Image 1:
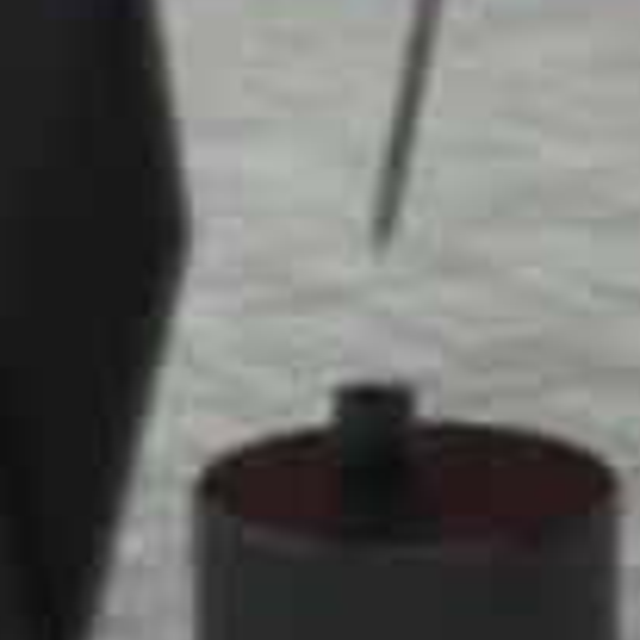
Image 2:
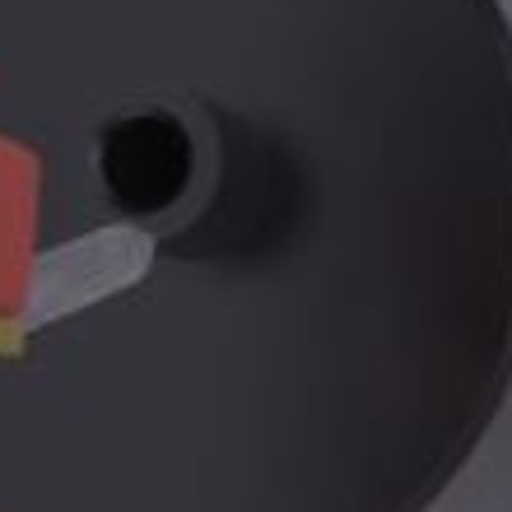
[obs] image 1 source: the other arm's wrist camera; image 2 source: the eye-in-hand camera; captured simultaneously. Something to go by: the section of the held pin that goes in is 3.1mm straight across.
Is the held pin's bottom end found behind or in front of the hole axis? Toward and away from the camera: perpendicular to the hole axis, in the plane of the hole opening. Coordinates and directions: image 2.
In front
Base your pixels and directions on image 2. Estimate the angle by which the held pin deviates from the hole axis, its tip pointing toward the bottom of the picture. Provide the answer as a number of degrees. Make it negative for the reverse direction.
-13
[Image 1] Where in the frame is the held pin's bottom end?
(378, 257)
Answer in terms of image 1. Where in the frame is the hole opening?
(373, 392)
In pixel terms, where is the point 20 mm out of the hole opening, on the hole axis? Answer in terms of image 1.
(371, 218)
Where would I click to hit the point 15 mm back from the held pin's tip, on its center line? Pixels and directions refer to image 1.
(403, 129)
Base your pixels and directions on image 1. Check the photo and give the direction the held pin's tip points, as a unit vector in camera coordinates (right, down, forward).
[-0.19, 0.98, 0.08]
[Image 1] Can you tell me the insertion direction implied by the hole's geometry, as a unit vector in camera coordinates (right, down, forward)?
[-0.02, 0.97, 0.24]
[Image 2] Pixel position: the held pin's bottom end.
(152, 240)
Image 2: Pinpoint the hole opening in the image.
(140, 160)
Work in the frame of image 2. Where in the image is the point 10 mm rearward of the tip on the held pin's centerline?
(84, 270)
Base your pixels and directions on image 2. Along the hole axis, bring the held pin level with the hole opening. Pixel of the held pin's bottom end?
(228, 263)
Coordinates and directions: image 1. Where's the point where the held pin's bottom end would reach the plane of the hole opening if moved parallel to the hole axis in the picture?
(379, 374)
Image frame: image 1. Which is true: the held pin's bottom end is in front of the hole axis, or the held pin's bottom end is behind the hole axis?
Behind
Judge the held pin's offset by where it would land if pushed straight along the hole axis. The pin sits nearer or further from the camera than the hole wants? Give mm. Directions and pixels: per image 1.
Further, 8 mm.
